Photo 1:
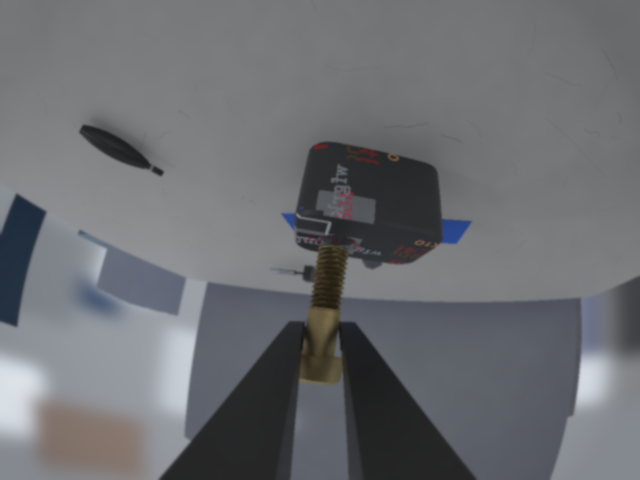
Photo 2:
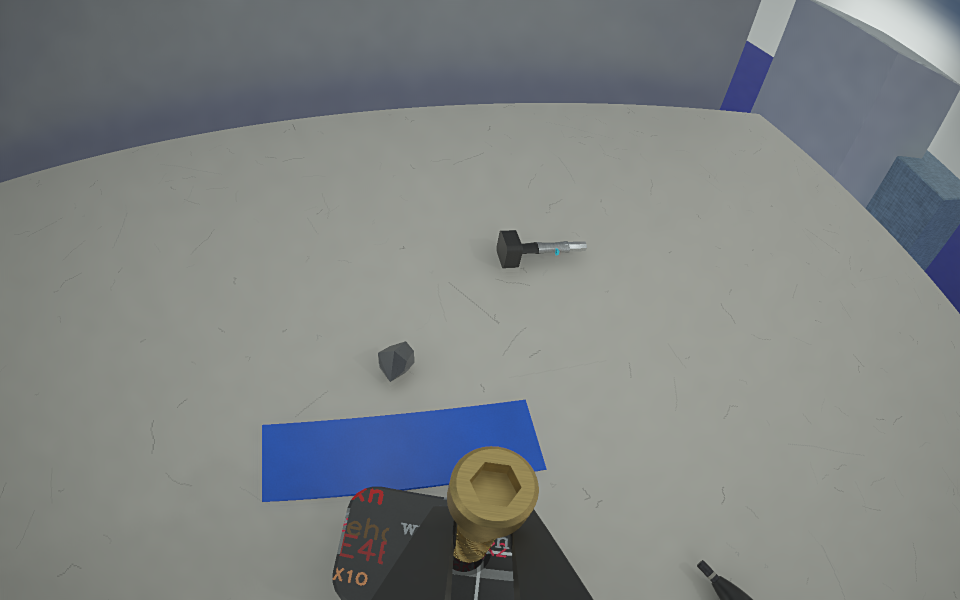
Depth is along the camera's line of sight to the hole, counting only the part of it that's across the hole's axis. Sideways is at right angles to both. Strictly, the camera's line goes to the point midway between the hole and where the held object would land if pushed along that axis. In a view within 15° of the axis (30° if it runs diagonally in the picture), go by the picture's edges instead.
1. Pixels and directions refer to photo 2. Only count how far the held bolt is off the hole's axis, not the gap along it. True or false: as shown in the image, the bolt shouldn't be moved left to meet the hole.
False
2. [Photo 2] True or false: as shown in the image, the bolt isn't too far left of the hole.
True
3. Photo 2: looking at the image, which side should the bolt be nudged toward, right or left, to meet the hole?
left
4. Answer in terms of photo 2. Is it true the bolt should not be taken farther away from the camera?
Yes
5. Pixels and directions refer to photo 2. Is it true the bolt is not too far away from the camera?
No
